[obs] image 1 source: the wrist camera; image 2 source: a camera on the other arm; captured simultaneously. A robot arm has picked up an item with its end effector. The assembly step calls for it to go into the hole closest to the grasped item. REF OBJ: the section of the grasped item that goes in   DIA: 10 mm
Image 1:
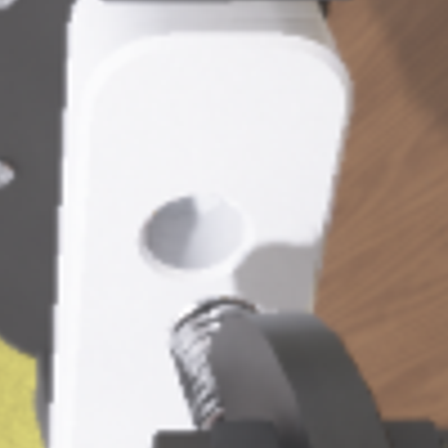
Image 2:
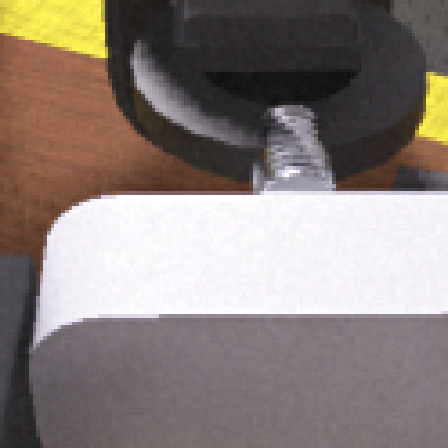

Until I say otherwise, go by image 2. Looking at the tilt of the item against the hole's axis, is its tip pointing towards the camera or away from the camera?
towards

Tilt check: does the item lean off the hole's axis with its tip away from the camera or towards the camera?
towards

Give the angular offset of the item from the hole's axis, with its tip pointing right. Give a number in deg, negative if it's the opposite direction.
1

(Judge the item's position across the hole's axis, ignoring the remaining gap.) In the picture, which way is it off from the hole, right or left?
right

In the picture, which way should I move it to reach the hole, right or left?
left

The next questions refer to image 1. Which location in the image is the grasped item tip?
(214, 328)

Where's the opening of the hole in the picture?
(196, 239)

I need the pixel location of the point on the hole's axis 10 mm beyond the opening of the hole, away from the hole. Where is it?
(211, 306)

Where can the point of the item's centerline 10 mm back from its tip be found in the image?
(240, 403)

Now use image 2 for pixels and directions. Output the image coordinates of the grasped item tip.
(297, 206)

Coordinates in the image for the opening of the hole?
(278, 270)

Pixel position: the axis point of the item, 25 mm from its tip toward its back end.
(279, 85)

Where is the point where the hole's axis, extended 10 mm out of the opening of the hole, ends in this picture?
(272, 203)

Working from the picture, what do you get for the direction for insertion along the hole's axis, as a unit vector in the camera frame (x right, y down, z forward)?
[0.00, 0.55, -0.84]

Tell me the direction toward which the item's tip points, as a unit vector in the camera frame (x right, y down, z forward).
[0.00, 0.47, -0.88]

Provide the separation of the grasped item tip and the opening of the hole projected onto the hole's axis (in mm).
10.1 mm

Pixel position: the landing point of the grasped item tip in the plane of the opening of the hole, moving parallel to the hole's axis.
(304, 273)

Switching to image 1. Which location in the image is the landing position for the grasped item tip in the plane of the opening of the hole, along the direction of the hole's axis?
(198, 259)
